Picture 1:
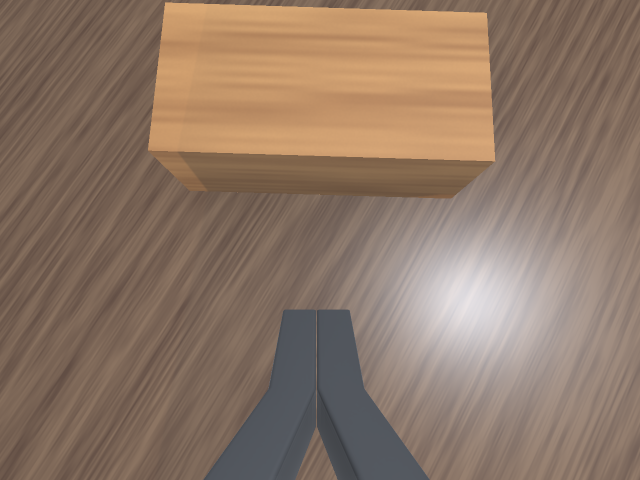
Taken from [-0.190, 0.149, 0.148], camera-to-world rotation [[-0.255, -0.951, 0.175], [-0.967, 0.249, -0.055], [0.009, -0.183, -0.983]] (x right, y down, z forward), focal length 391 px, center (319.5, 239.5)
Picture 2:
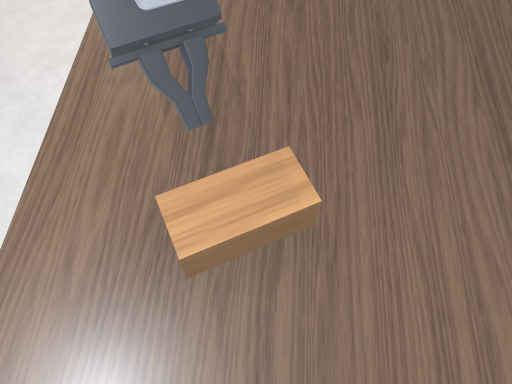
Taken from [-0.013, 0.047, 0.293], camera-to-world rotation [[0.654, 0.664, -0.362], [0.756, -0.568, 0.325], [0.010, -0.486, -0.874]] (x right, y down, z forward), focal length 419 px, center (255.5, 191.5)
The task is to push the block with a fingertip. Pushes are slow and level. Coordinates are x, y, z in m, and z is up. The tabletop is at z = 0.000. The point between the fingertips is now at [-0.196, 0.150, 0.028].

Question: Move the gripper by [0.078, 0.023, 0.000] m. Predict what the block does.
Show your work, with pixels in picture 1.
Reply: The push goes from [316, 332] to [188, 117].
In picture 1, it goes mostly up.
The center of mass is at [323, 110]. Projected to the push's height, it's at [323, 97].
The push's line passes left of the center of mass.
Pushing up, left of the center of mass, turns it clockwise.
Answer: It slides, and turns clockwise by about 20° (seen from above).
